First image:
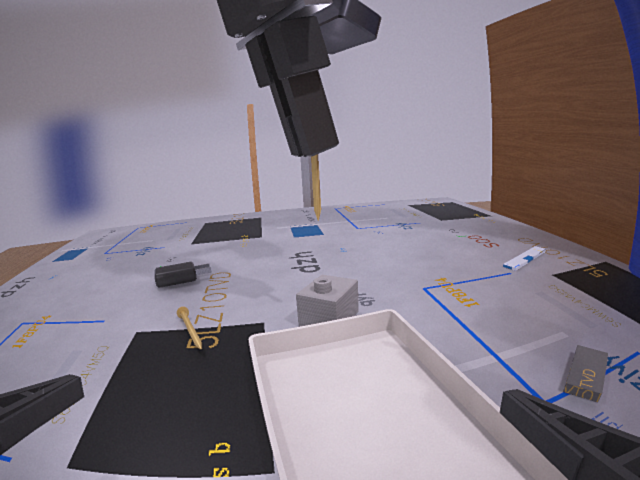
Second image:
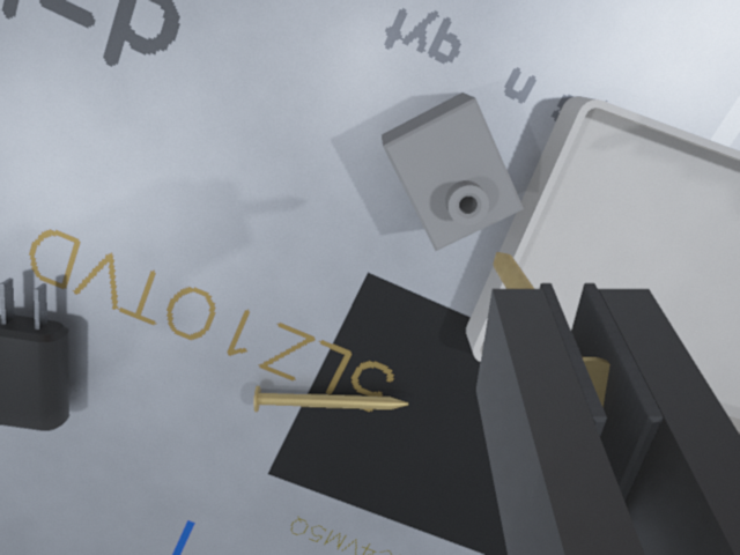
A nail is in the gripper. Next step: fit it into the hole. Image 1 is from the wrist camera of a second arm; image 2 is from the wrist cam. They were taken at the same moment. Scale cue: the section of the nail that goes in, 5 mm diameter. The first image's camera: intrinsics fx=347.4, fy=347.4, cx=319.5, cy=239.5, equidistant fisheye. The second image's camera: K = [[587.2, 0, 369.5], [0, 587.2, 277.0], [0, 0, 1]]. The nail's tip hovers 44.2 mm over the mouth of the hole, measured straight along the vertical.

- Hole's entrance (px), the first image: (322, 280)
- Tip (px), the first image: (318, 220)
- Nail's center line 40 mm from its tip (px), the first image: (314, 161)
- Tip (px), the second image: (497, 253)
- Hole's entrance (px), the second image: (468, 205)
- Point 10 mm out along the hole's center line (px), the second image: (473, 213)
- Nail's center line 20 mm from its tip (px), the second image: (516, 283)
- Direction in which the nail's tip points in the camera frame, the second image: [0.00, -0.36, 0.93]
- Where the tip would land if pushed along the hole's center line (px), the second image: (469, 208)
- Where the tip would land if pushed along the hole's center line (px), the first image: (321, 280)

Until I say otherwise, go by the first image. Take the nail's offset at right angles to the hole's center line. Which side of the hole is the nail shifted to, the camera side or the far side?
The camera side, 0.6 mm.

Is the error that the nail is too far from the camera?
No
